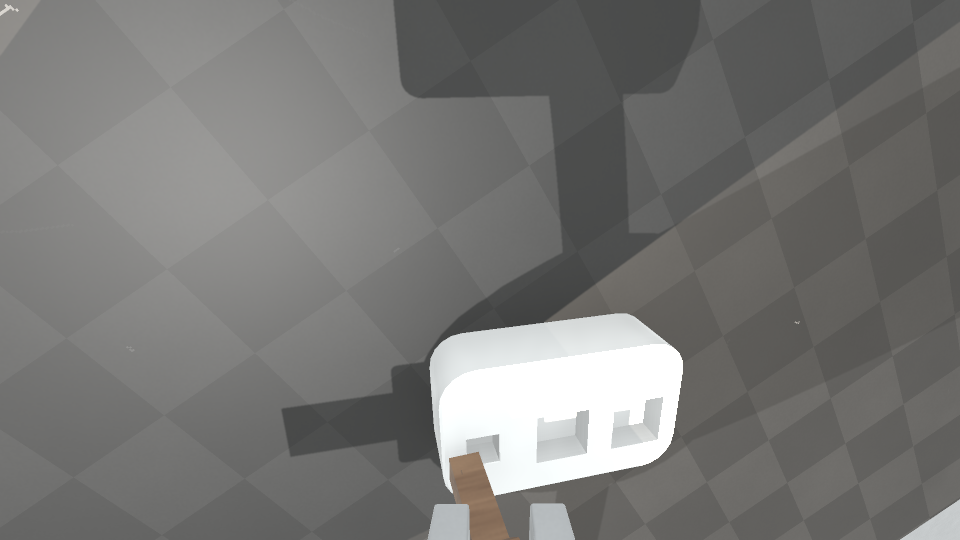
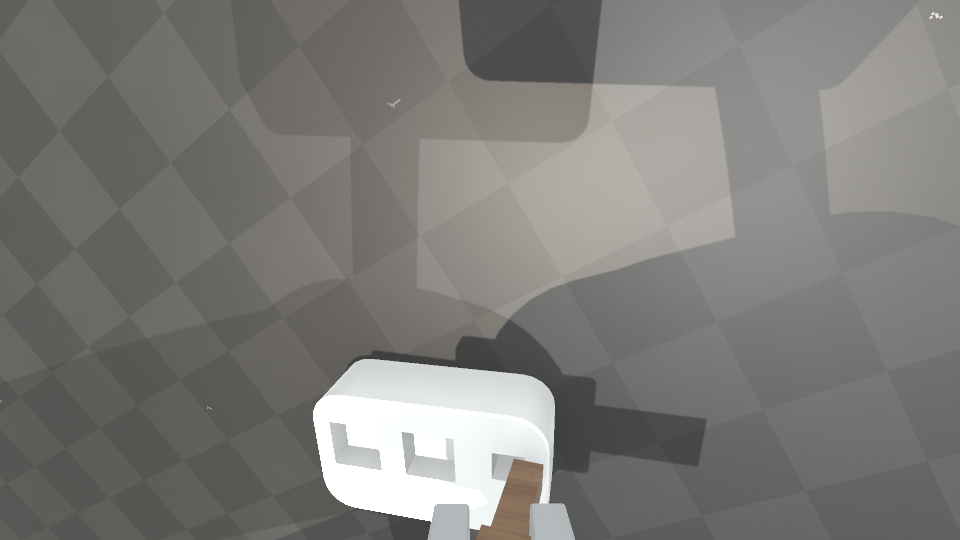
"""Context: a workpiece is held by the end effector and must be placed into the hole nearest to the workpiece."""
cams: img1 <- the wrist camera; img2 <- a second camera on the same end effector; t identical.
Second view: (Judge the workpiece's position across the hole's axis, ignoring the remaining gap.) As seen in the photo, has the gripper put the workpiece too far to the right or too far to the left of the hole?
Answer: It has put it too far to the right.
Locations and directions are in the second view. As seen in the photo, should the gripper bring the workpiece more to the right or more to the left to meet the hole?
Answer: It should bring it more to the left.
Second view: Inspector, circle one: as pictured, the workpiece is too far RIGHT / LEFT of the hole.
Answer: Right
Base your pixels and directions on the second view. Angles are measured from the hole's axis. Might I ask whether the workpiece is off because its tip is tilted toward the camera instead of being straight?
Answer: No
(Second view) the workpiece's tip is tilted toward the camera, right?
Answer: no
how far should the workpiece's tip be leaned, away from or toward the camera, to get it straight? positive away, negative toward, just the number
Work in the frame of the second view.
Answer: -6°
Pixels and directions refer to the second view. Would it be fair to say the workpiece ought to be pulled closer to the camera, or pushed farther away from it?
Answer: pushed
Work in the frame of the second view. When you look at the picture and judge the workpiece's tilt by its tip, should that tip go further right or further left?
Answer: The tip should go further left.
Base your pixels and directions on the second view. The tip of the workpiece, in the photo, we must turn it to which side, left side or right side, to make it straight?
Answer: left
